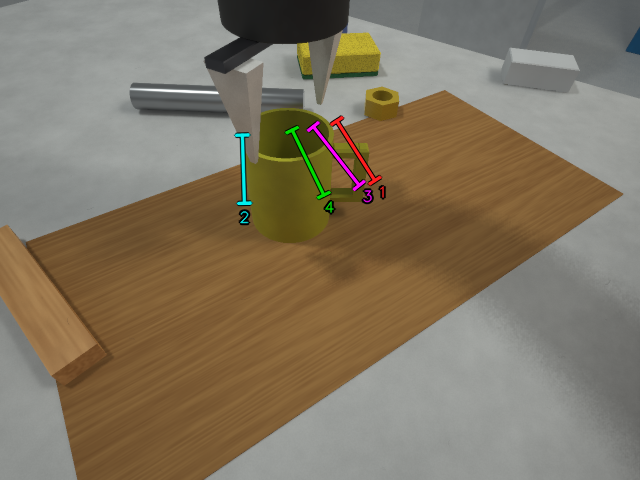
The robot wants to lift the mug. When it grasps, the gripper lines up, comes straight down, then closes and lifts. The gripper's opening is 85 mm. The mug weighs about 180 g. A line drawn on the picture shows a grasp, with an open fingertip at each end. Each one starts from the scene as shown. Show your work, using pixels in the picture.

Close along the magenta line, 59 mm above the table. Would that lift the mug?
Open fingertips: (313, 126) and (359, 185)
Way in: clear.
The fingers overlap it by 14 mm from their tips.
Width at the pads: 12 mm
Once gripped, the pads press on it about 5° from head-on.
Weight: about 180 g
Center of mass: (297, 182), 35 mm horizontally from the middle of where it's gripped
The pads can hold that.
Answer: Yes

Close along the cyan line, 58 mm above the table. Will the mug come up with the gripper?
Open fingertips: (242, 135) and (244, 203)
Way in: clear.
The fingers overlap it by 27 mm from their tips.
They meet a corner or a slope.
That's too steep for friction to hold.
Answer: No
